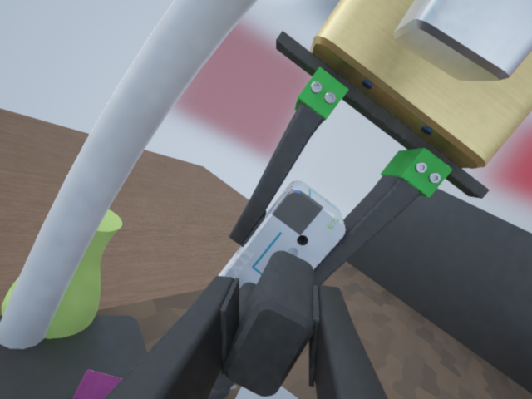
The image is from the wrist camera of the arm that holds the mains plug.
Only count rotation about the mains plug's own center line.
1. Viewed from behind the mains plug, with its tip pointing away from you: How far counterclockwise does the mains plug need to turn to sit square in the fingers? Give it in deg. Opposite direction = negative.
23

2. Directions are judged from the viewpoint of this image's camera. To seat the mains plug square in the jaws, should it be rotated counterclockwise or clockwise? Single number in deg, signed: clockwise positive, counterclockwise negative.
-23
